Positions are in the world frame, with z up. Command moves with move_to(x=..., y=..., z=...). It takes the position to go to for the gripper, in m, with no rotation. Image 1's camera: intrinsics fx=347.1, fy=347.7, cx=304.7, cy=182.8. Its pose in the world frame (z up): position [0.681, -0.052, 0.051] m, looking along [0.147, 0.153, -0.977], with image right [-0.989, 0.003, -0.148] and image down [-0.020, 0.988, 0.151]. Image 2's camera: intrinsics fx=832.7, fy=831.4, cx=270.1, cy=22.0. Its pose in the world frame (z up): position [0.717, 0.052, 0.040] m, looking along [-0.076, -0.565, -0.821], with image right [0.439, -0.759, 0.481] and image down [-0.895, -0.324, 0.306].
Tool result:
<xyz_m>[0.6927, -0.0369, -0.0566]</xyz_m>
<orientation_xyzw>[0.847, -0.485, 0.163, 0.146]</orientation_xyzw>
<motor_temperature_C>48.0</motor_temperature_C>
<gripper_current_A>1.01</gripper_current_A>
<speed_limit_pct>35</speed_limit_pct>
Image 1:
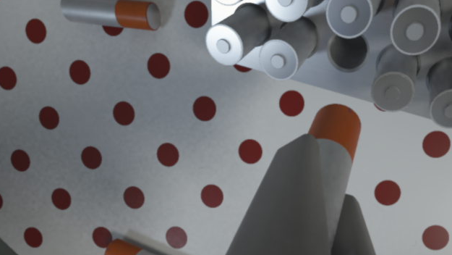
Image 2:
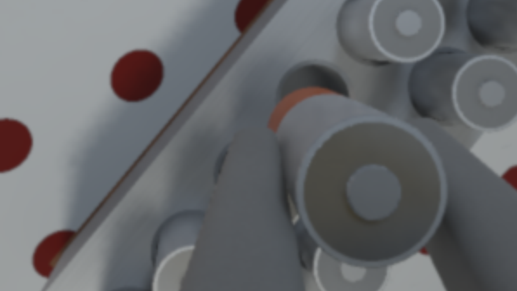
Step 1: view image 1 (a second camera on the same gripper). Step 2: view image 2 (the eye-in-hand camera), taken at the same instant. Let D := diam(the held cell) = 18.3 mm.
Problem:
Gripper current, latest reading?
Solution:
1.01 A
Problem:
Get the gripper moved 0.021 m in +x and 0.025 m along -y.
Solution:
move_to(x=0.7137, y=-0.0619, z=-0.0566)
